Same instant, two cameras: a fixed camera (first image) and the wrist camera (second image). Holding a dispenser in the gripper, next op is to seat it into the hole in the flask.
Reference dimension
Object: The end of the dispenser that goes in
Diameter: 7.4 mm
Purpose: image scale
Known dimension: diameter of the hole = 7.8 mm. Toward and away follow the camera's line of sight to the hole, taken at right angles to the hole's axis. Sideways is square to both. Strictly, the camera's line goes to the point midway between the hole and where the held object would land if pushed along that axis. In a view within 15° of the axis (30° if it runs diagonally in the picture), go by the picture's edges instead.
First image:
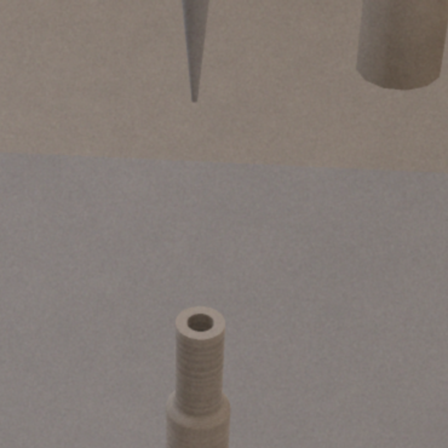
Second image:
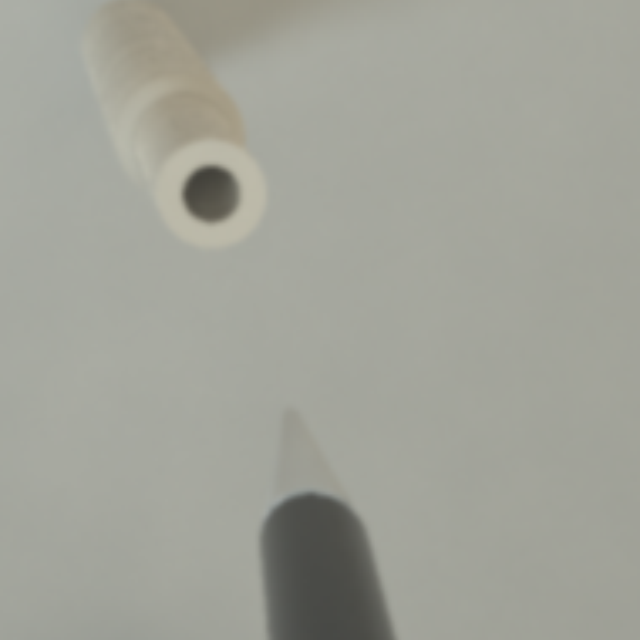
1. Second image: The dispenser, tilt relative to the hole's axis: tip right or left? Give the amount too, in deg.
5° right

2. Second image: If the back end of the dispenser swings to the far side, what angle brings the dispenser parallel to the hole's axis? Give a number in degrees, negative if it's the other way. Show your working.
Tip at [291, 416]
30 mm back along its center line: [314, 544]
If it were straight, that would be at [371, 580]
The difference has a component of 54.7 px to the near side
At about 14.23 px/mm, that's 54.7 / 14.23 = 3.8 mm
Its back end leans asin(3.8 / 30) = 7° that way, so its tip points to the far side
Final answer: 7
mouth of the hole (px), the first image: [200, 322]
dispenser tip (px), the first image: [194, 101]
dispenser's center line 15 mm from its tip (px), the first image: [195, 44]
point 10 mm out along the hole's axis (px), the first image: [201, 296]
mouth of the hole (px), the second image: [211, 194]
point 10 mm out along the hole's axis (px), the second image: [222, 213]
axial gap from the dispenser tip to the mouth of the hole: 73.2 mm
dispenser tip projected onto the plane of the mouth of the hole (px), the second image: [188, 204]
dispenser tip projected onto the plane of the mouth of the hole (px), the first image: [190, 318]

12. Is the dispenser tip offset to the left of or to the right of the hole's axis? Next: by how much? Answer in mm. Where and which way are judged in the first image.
2.9 mm left

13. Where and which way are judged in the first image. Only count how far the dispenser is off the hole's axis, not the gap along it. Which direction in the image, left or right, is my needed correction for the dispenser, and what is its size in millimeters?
Right, 2.9 mm
